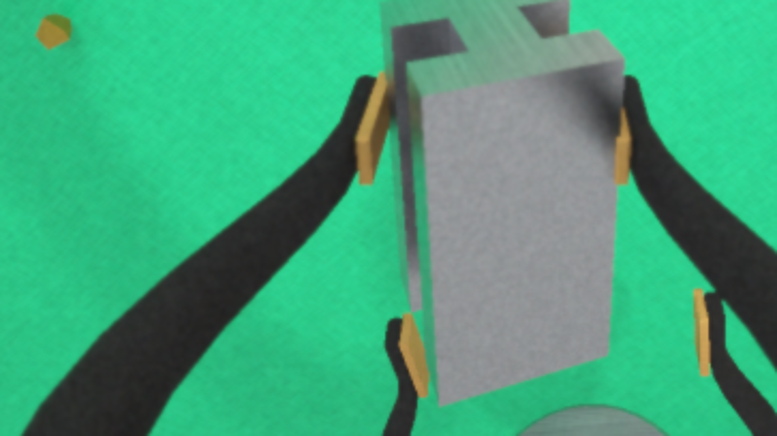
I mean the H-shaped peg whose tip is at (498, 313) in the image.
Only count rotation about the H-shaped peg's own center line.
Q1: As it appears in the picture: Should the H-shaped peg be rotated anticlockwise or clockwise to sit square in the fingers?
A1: clockwise
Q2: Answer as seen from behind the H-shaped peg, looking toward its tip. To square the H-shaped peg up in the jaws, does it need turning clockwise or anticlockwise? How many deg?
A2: 20 degrees clockwise
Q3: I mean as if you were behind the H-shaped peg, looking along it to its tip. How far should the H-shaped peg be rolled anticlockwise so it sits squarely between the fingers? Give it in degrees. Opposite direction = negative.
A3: -20
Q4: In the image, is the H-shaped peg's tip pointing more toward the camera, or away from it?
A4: away
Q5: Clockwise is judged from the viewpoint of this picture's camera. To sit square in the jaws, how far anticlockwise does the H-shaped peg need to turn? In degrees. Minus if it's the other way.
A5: -20
